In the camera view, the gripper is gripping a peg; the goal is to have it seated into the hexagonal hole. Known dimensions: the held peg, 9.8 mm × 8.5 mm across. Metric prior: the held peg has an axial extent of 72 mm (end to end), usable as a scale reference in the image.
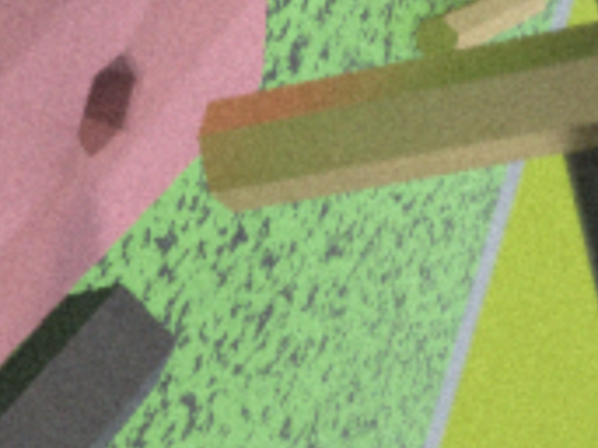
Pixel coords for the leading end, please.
(220, 157)

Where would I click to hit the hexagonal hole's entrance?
(110, 106)

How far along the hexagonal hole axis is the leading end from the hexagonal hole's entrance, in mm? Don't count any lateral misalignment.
12.4 mm

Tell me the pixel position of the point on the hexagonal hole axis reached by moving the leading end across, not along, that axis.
(230, 150)

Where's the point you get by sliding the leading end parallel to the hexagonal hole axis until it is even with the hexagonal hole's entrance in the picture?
(99, 112)

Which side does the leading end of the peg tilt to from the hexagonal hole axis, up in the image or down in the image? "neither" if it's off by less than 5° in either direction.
Down

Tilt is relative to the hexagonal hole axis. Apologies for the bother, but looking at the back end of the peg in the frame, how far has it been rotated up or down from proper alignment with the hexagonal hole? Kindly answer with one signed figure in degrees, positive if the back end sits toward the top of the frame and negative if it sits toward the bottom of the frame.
+29°

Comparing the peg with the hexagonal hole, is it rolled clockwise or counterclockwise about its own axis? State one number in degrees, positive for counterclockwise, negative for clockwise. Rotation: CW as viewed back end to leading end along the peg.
6

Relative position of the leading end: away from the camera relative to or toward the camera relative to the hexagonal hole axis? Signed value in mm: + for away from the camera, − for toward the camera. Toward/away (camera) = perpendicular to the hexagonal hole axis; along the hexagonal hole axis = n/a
-1.7
